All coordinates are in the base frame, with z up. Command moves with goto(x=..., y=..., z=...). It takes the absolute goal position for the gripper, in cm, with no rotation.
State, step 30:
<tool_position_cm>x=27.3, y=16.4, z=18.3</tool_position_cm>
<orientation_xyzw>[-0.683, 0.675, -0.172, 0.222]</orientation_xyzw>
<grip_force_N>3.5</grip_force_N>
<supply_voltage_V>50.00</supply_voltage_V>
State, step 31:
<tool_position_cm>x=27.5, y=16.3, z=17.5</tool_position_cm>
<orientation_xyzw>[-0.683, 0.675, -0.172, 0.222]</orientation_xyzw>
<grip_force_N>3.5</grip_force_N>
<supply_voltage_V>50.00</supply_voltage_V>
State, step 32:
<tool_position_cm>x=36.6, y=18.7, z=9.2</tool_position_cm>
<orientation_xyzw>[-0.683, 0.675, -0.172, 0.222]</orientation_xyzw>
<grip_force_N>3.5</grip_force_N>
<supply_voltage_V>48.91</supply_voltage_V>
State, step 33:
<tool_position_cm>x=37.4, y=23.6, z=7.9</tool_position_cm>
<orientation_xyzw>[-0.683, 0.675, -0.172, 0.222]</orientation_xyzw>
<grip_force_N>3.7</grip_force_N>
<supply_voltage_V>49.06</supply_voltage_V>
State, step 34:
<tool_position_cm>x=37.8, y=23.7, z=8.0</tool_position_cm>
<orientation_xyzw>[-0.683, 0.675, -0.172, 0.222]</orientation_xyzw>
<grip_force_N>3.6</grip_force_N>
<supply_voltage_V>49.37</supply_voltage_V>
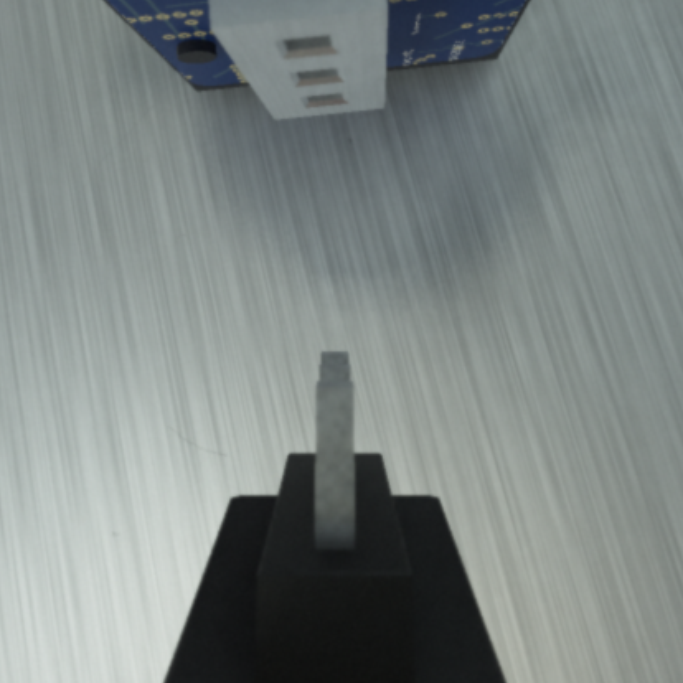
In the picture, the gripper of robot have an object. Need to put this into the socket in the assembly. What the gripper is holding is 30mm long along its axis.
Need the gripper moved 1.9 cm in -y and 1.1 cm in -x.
goto(x=36.7, y=21.8, z=8.0)
